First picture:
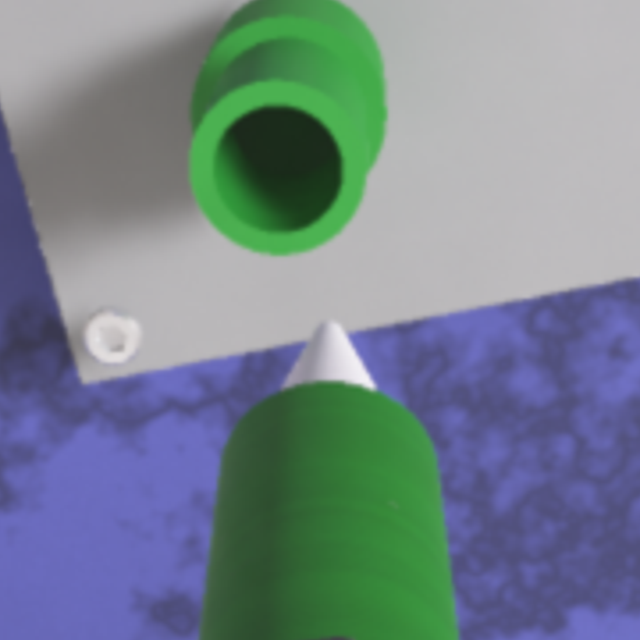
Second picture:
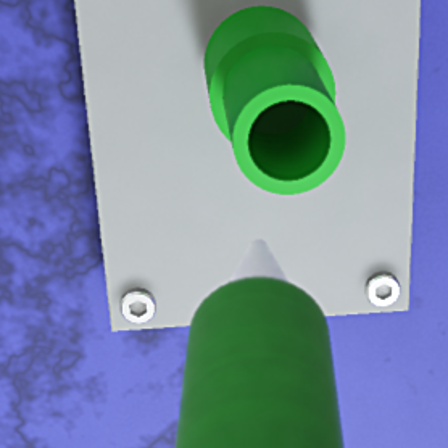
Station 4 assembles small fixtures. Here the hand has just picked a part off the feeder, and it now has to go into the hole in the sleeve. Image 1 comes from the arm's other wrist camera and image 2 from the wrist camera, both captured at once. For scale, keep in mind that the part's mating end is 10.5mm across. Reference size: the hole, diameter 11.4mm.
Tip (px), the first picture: (328, 334)
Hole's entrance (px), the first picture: (278, 170)
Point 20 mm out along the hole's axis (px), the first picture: (265, 233)
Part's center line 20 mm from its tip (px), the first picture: (328, 464)
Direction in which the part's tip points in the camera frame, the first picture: [-0.03, -0.48, 0.88]
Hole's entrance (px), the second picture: (289, 141)
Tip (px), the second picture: (258, 247)
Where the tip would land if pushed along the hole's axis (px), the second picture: (241, 169)
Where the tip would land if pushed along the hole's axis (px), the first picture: (334, 235)
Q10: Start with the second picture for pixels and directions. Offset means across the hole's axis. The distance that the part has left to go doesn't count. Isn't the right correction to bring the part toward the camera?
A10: Yes
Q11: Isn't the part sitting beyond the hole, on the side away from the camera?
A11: Yes
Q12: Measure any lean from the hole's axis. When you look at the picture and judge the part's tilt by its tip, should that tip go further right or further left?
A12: The tip should go further left.
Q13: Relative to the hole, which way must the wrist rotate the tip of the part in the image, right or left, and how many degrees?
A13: Left, 5 degrees
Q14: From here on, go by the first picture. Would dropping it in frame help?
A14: No
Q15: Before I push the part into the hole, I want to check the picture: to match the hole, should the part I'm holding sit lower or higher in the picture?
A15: higher
